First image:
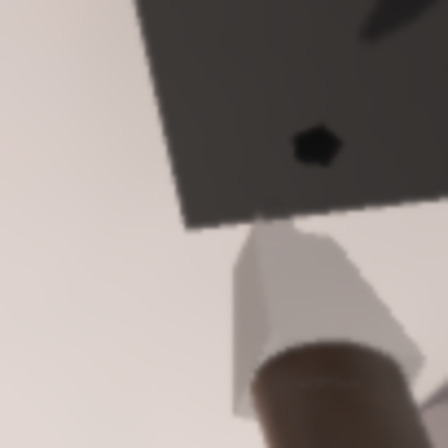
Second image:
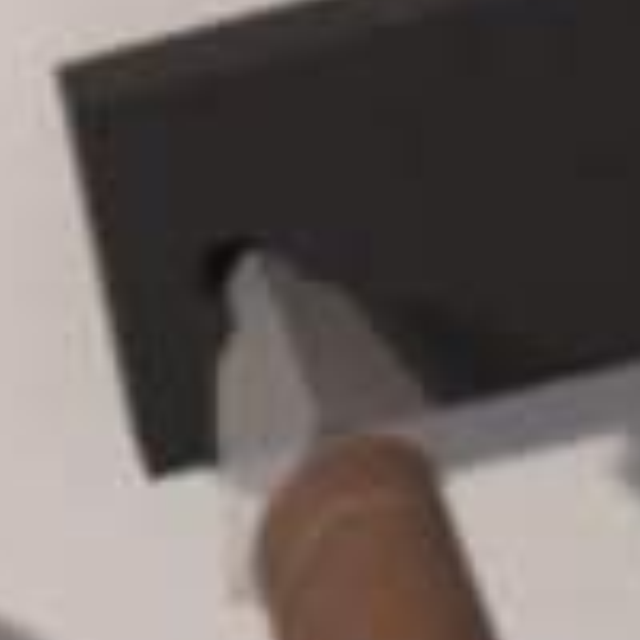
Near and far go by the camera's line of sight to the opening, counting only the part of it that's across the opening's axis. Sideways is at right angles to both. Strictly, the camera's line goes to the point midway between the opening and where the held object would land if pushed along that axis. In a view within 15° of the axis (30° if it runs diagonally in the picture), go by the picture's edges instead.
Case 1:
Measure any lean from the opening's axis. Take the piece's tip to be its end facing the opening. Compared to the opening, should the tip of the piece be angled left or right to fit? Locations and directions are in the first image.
Right.

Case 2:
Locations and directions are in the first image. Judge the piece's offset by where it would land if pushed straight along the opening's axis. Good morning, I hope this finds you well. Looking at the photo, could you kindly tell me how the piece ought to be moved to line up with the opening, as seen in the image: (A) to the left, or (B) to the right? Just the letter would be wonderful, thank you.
B
